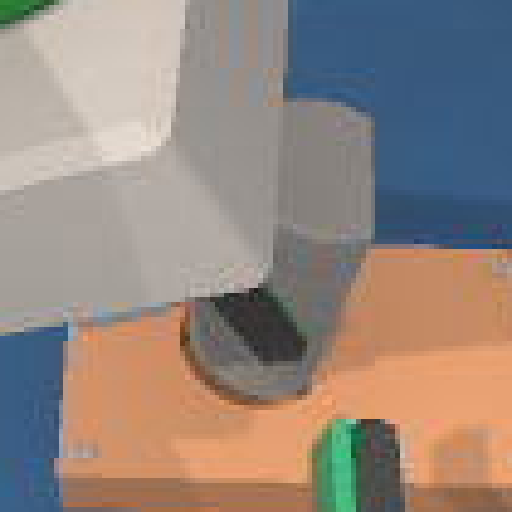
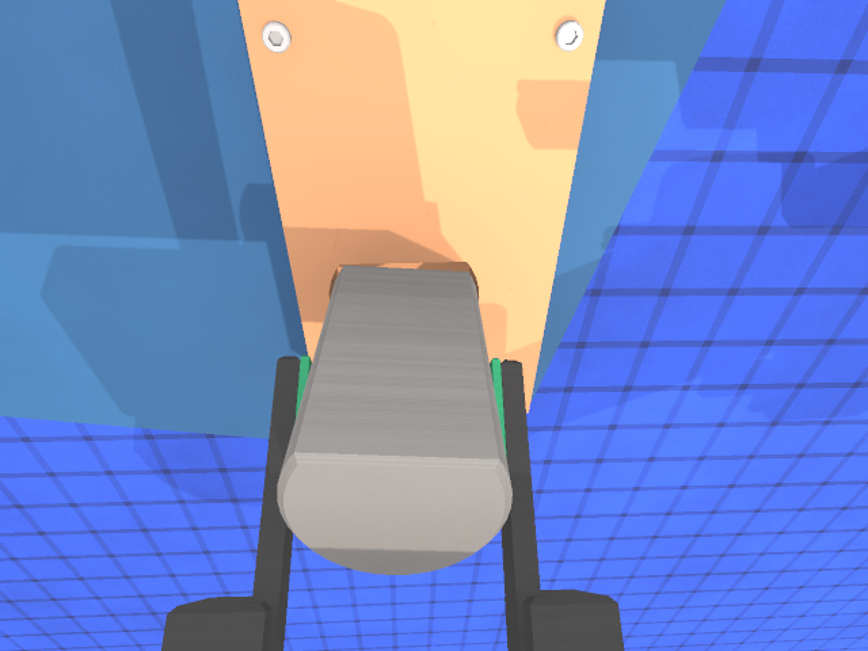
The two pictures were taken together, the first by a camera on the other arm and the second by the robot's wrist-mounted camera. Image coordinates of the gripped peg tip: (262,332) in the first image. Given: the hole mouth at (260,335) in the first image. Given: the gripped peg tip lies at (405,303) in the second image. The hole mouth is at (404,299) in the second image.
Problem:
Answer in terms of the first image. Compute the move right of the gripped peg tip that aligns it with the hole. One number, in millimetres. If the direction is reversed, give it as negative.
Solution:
-0.5
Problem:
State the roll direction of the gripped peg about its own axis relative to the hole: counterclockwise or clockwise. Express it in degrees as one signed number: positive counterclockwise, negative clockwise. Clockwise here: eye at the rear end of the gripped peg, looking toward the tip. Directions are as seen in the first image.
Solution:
-3.8
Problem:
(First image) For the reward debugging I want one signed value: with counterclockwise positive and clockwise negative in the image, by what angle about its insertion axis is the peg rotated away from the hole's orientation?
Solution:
-3.8°
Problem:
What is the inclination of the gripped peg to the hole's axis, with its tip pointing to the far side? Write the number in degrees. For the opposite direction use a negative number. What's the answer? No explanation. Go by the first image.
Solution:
-2.7
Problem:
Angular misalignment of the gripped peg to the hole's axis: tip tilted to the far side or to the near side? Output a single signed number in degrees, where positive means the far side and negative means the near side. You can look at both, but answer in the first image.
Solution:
-2.7
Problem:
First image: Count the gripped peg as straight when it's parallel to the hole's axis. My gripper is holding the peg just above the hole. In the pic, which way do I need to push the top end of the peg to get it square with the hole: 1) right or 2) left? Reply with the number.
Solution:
2
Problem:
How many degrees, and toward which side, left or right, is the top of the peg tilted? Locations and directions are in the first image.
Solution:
7.6 degrees, right
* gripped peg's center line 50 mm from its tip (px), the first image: (312,197)
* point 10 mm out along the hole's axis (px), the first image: (263,313)
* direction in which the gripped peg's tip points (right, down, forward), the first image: [-0.11, 0.52, 0.85]
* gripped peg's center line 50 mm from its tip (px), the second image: (397,456)
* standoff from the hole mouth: 1.9 mm
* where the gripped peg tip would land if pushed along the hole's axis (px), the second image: (405,298)
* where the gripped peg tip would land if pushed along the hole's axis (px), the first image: (262,336)
